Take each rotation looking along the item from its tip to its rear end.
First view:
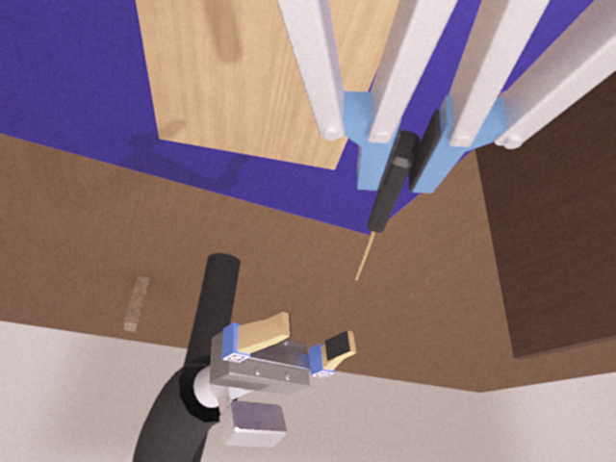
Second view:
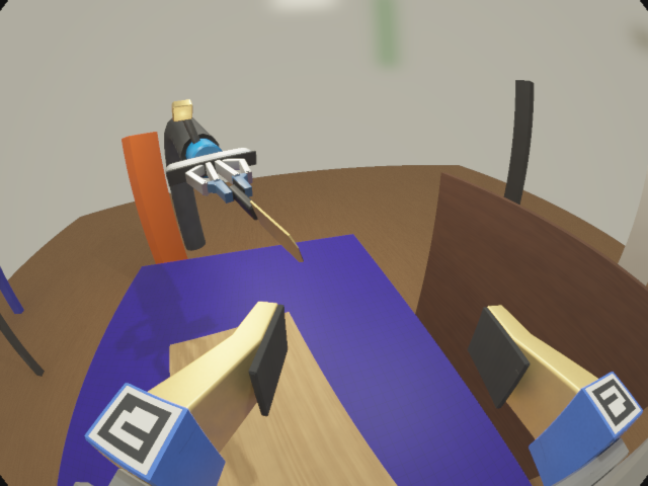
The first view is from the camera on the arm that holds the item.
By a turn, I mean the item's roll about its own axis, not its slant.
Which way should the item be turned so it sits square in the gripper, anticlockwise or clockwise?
Clockwise
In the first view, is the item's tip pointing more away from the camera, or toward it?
Away
